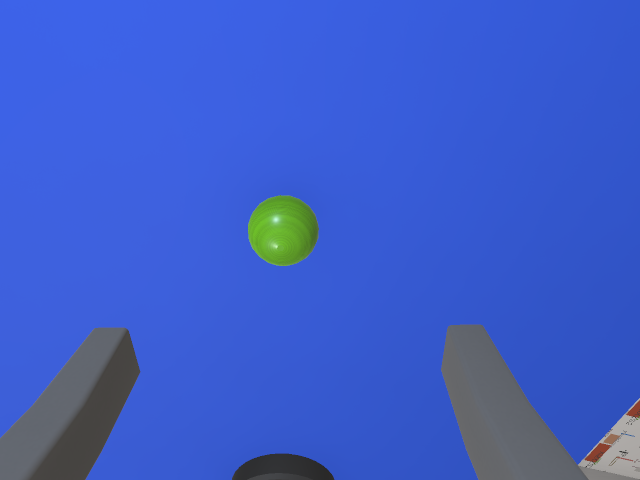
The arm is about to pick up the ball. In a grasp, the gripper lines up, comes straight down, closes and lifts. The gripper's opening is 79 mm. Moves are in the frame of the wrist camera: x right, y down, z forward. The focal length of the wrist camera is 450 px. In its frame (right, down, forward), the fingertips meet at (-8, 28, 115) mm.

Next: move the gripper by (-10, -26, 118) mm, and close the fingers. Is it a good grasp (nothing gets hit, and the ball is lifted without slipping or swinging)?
No

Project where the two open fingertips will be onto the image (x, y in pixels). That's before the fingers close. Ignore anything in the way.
(209, 245) and (361, 243)

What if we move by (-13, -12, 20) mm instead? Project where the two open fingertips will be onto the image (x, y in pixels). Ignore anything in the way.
(120, 295) and (383, 292)

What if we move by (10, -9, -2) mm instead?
(170, 317) and (485, 314)
